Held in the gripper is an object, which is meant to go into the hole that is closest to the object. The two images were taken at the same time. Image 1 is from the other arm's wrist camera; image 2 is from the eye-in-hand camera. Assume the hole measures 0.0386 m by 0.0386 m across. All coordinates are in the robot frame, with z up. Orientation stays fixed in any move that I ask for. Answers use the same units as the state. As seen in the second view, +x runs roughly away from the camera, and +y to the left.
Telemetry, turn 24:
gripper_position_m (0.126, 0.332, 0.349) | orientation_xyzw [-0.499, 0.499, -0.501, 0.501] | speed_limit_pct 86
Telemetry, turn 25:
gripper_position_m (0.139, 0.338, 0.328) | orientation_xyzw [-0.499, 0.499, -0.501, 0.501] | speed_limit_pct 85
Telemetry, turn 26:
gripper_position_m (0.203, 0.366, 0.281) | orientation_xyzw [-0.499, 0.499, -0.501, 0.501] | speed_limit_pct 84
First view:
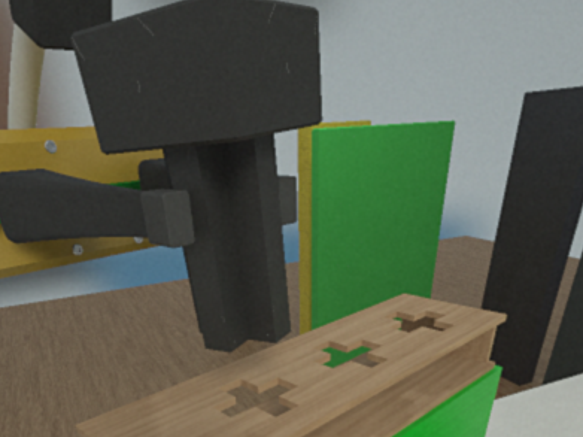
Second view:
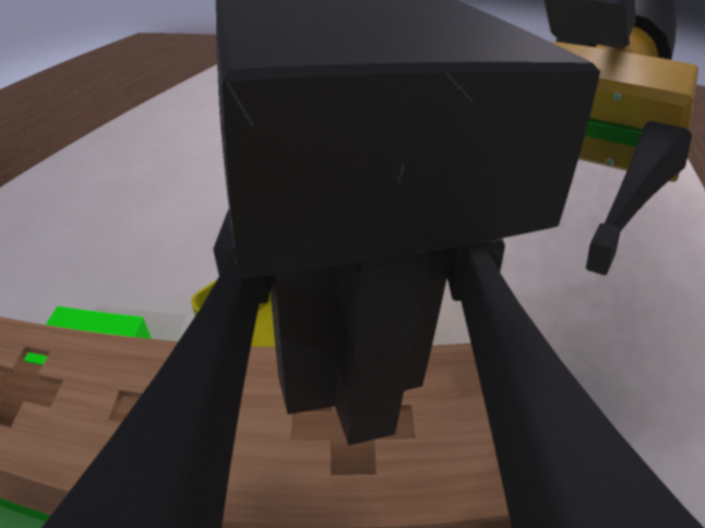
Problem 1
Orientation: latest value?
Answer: [-0.499, 0.499, -0.501, 0.501]
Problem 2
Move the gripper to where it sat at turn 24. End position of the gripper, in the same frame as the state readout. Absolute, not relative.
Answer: (0.126, 0.332, 0.349)
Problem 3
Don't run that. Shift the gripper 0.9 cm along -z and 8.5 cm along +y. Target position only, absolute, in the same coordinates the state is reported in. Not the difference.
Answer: (0.203, 0.451, 0.272)
